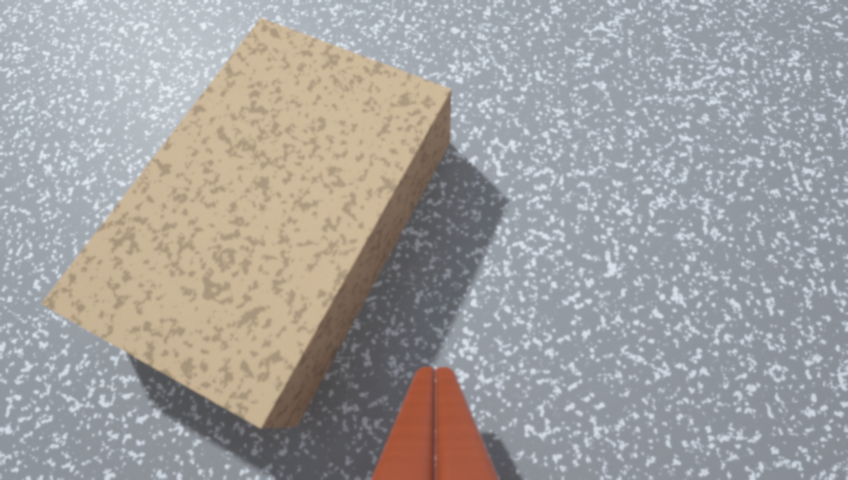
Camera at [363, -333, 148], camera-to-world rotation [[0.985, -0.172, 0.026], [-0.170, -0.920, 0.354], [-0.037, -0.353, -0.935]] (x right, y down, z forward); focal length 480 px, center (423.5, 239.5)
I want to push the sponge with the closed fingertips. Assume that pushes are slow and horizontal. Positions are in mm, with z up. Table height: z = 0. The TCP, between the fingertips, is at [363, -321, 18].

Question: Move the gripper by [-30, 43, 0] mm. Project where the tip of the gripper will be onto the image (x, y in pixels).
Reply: [306, 241]

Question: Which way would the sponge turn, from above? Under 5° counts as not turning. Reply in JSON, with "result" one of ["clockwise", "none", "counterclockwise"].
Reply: {"result": "none"}

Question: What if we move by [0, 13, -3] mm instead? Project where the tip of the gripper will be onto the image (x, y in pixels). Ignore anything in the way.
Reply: [427, 328]

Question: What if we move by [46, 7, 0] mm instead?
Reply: [597, 316]

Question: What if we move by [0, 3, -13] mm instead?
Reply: [434, 368]
